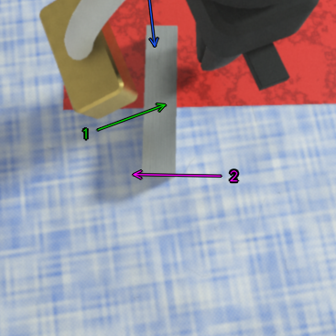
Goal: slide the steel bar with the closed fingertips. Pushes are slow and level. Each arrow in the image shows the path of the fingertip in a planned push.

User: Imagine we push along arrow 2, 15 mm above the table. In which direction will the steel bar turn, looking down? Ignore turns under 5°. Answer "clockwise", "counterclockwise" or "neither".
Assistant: clockwise

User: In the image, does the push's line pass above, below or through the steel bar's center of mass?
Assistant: Below it

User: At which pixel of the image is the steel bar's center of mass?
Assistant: (160, 100)

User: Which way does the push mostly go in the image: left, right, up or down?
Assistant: left
